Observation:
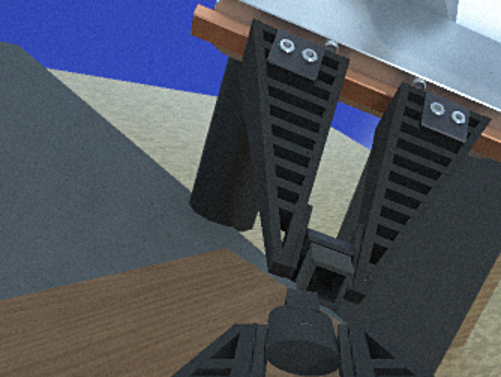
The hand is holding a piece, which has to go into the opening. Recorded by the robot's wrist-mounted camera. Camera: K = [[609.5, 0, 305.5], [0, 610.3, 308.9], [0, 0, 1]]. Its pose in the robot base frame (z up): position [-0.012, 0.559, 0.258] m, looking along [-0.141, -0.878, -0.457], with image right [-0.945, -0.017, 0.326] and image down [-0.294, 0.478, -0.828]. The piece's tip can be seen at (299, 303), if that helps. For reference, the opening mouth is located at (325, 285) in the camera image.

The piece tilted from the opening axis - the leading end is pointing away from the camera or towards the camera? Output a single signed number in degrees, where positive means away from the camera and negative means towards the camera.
+6

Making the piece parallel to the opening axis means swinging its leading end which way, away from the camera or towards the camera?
Towards

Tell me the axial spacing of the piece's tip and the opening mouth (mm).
11.6 mm

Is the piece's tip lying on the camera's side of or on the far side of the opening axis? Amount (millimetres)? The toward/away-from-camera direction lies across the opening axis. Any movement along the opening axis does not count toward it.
Far side, 0.2 mm

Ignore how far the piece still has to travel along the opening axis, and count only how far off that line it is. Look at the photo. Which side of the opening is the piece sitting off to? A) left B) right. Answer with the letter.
A

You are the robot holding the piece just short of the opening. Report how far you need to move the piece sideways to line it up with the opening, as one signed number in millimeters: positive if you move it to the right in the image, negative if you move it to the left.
+7.1 mm

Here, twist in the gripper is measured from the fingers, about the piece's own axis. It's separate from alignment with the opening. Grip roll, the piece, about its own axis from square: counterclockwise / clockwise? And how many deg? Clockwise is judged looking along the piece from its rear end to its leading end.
Clockwise, 10 degrees

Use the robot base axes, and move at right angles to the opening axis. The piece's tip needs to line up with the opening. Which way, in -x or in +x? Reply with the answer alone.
-x

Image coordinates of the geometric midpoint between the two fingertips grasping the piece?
(302, 336)

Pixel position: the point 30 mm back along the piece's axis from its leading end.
(302, 345)

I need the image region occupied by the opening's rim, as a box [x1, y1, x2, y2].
[305, 266, 345, 303]

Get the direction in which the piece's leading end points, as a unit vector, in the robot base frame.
[-0.02, -0.98, -0.20]

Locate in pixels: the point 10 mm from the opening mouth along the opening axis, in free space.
(327, 298)

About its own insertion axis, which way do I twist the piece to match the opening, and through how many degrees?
Clockwise, through 11 degrees.

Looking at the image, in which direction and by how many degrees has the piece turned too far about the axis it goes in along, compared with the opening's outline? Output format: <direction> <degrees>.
counterclockwise 11

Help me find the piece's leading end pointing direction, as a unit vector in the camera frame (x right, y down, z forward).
[-0.03, -0.30, 0.95]

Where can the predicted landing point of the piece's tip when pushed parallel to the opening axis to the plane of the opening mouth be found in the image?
(299, 287)

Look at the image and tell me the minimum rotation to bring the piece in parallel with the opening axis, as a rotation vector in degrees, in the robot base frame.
[-6, 0, 1]

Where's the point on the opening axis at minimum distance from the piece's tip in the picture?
(327, 301)
